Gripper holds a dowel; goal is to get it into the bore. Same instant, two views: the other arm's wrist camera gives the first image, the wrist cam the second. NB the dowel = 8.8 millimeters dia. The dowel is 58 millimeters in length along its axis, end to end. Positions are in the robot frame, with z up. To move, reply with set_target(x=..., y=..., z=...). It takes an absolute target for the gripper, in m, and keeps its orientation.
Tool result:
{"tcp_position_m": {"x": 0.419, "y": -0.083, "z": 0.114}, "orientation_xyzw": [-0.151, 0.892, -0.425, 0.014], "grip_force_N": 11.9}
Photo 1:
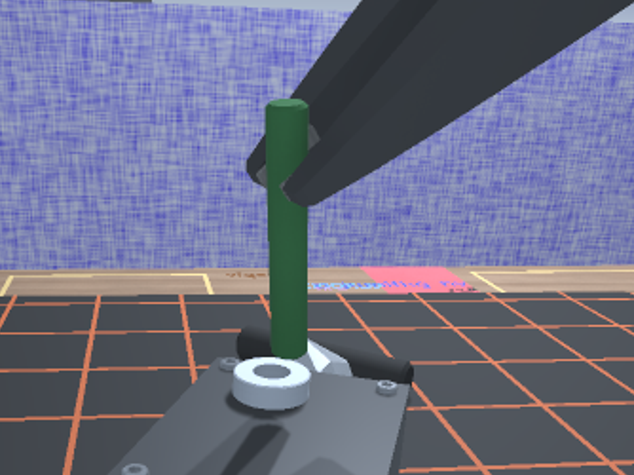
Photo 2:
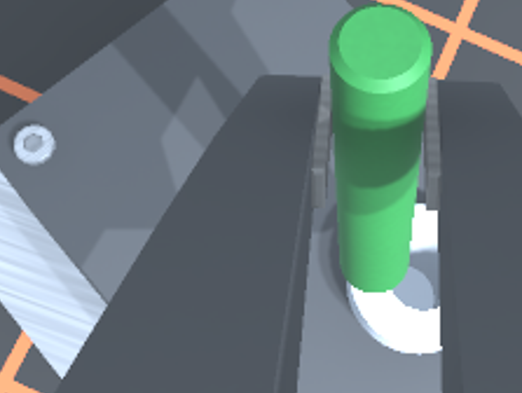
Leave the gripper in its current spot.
set_target(x=0.419, y=-0.083, z=0.114)
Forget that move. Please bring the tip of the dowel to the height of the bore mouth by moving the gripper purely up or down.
set_target(x=0.419, y=-0.083, z=0.106)
